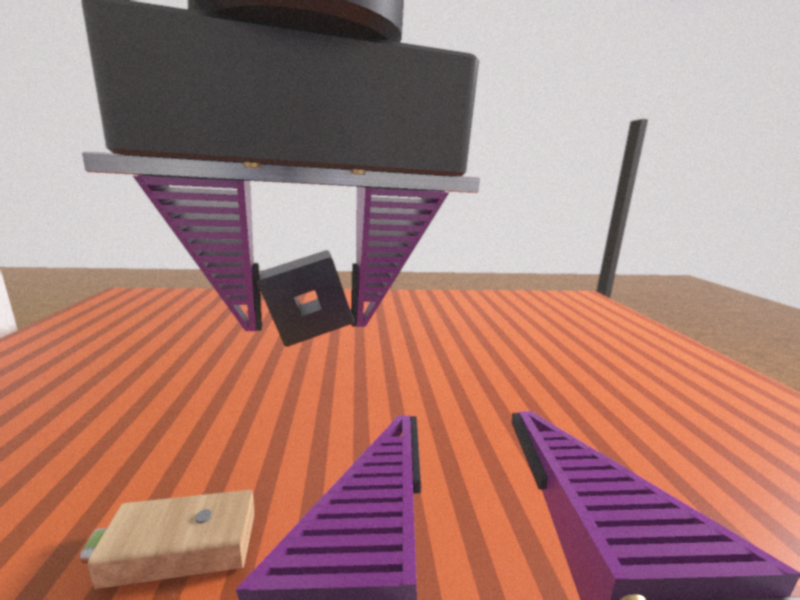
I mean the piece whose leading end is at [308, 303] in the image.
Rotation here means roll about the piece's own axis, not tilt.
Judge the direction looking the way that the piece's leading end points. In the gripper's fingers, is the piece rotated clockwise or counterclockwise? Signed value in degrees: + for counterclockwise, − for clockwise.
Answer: -19

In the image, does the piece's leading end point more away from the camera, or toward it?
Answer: Toward
